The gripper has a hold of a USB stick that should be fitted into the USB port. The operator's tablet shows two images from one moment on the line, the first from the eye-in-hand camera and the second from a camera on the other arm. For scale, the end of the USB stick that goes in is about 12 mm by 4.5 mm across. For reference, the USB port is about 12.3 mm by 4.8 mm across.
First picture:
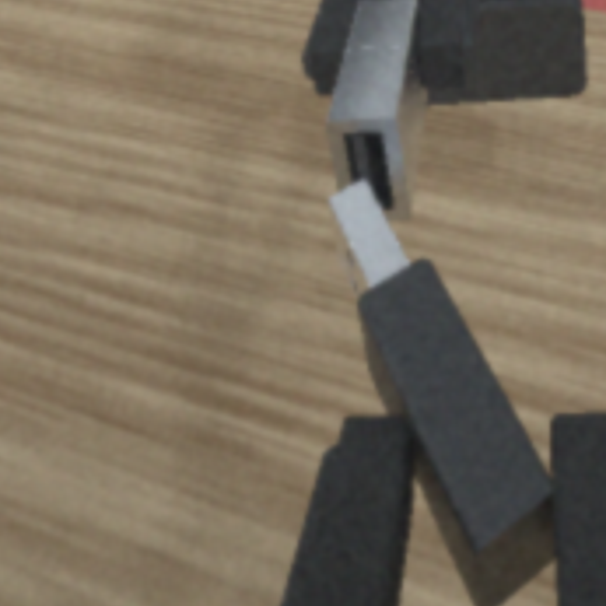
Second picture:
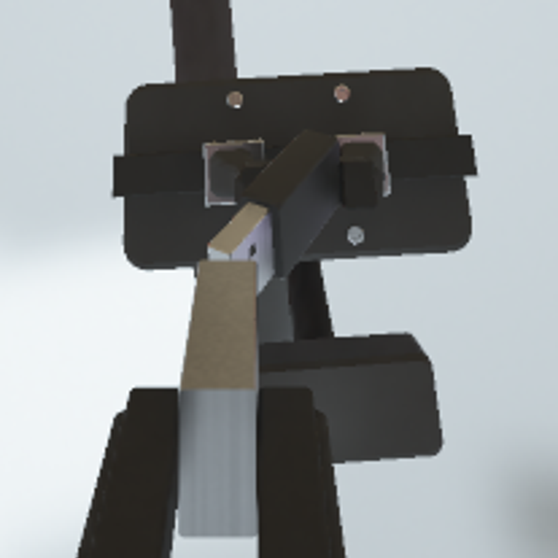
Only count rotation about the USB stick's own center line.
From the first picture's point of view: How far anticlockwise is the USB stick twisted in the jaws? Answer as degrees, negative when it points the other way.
0
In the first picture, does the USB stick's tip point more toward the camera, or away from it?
Away
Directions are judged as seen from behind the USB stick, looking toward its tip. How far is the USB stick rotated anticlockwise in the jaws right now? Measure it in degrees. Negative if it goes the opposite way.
0
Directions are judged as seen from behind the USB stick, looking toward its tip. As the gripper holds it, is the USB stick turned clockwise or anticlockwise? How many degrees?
0°
